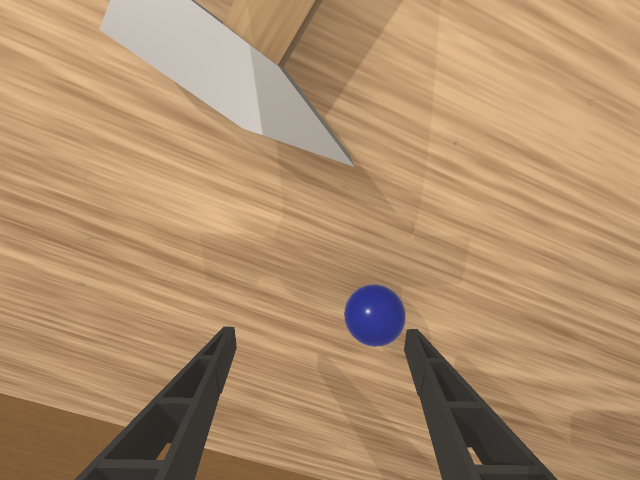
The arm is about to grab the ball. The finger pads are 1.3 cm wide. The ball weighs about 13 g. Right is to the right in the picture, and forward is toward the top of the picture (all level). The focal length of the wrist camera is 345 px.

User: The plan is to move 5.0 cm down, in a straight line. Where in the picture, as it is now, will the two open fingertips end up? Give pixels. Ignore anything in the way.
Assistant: (254, 282) and (387, 284)

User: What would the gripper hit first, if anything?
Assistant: The ball
